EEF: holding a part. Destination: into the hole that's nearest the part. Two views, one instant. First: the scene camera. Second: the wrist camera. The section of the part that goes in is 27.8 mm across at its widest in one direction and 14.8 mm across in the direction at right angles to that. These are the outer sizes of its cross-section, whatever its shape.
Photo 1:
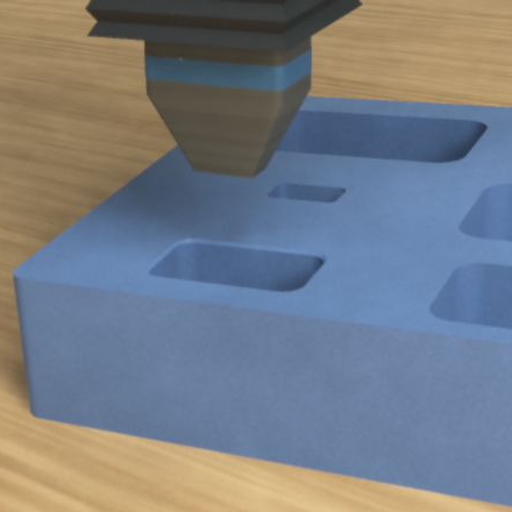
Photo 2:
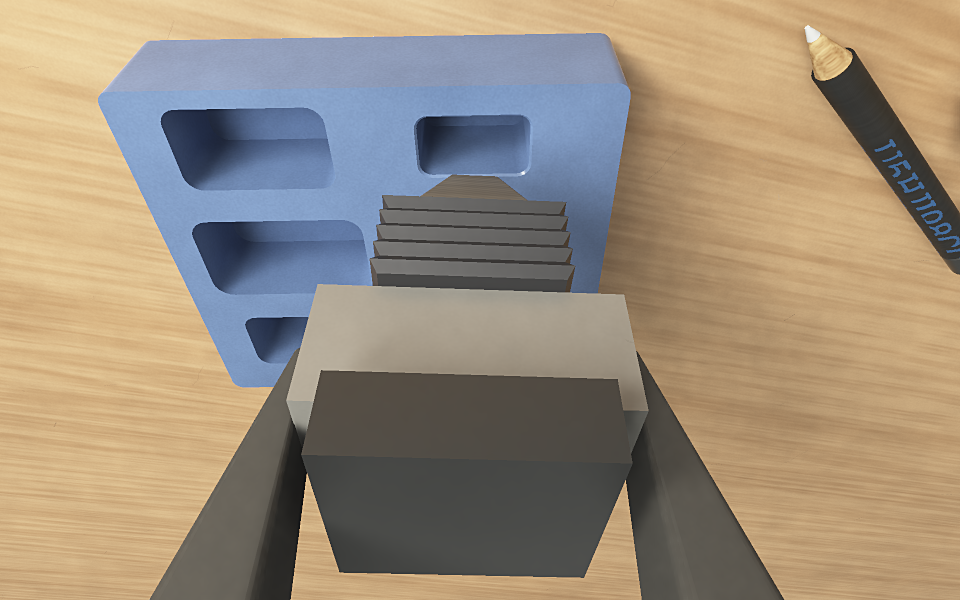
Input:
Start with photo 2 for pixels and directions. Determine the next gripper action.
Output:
Twist the part 3° counterclockwise, as seen from its tail end. Then slide it straight in.
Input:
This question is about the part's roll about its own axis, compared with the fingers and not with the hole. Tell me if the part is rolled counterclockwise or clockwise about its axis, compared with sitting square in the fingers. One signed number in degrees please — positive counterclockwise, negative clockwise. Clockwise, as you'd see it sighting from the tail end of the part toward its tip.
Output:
0
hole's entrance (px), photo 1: (235, 263)
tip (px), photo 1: (229, 169)
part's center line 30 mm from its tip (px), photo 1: (226, 11)
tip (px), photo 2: (474, 186)
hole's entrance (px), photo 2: (473, 147)
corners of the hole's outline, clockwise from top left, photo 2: (414, 118), (531, 116), (528, 174), (420, 176)
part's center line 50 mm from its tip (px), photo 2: (470, 331)
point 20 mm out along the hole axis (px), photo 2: (474, 188)
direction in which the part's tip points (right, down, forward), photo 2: [0.00, -0.72, 0.69]
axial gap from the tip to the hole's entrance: 19.9 mm
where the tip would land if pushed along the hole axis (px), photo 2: (473, 145)
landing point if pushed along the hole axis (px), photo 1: (234, 265)
